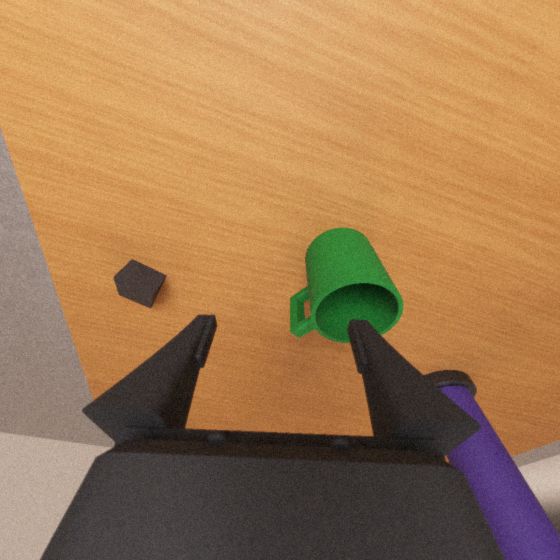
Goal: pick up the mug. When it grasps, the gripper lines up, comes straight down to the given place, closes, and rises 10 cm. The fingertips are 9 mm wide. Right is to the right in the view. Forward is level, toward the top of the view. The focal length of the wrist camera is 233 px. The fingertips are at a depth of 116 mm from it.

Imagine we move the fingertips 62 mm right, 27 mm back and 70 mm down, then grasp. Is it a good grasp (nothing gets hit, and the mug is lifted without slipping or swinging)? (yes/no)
no

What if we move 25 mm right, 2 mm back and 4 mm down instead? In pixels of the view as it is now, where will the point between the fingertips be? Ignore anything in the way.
(329, 319)

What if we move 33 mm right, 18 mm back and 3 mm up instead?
(342, 351)

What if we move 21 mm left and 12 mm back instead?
(243, 336)

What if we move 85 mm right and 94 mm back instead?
(397, 412)

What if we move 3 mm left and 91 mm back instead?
(277, 406)

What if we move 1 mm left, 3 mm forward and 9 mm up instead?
(278, 332)

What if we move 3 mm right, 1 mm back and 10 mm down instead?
(288, 309)

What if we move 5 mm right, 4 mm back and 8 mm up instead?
(291, 340)
